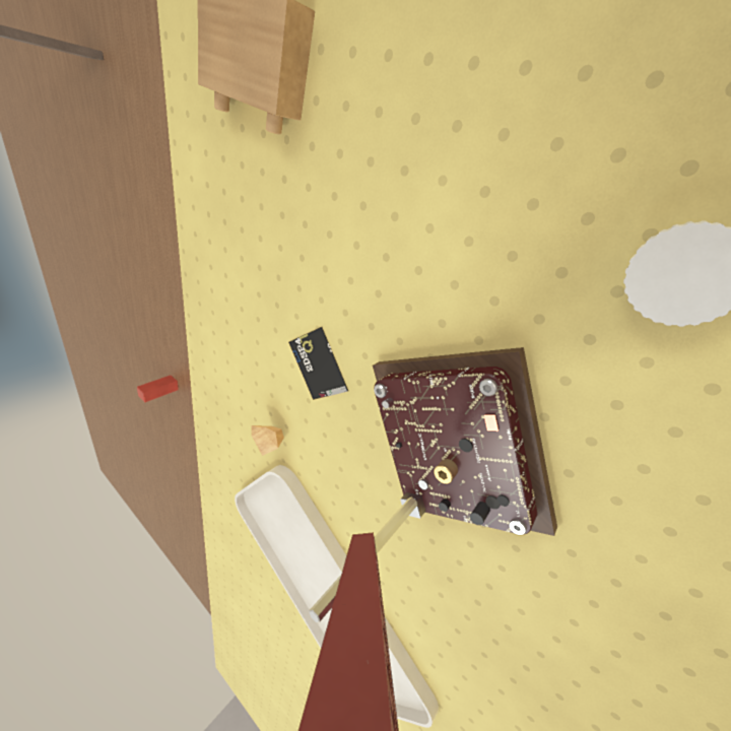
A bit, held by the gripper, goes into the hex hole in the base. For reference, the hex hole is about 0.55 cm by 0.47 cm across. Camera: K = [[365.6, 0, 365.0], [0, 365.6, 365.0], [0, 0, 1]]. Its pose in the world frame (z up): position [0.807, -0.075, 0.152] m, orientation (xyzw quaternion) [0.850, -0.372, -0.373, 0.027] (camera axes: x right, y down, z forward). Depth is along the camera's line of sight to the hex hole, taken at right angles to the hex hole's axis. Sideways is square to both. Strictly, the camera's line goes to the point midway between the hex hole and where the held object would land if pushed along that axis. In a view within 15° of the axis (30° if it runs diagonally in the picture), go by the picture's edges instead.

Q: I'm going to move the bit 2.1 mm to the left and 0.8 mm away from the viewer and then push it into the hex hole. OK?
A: Not yet. That move goes the wrong way. Move the bit 2.1 mm to the right and 0.8 mm away from the viewer. Then push it straight in.
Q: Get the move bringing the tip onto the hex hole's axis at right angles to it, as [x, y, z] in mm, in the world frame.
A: [-0.5, -2.2, 0.0]
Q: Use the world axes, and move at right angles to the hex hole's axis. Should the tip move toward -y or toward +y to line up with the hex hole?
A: -y
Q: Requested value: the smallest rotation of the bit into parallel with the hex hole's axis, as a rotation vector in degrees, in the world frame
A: [0, -1, 0]
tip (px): [413, 501]
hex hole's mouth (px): [442, 475]
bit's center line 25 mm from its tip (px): [378, 541]
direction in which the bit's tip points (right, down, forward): [0.60, -0.32, 0.73]
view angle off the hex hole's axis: 45°
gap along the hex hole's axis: 24.2 mm
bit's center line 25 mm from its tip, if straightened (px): [378, 541]
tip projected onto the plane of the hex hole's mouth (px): [440, 471]
